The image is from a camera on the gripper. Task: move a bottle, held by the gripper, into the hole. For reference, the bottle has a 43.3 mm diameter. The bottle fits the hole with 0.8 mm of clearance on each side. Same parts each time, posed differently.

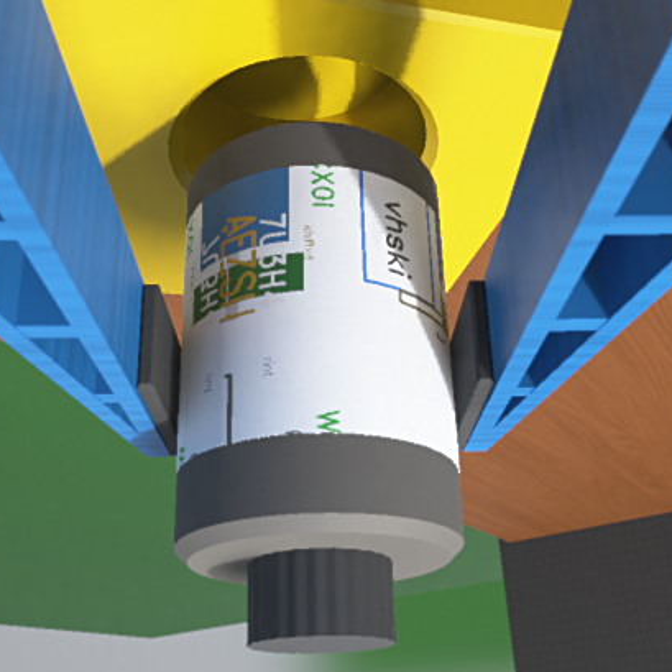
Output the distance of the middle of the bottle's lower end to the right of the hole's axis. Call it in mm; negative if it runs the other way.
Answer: 1.1
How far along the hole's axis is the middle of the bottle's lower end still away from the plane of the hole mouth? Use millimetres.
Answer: 10.9 mm

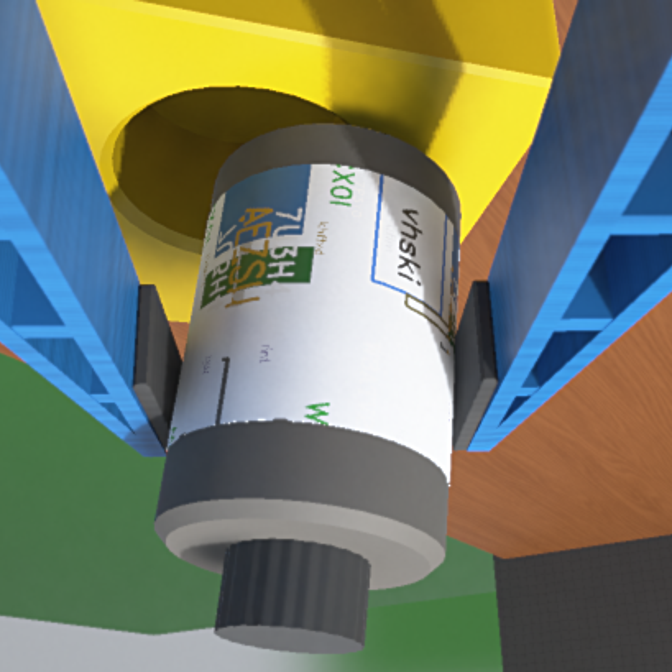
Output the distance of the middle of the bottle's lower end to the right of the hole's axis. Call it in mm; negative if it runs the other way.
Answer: 16.8
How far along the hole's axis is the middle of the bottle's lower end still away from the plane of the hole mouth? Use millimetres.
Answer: 3.1 mm
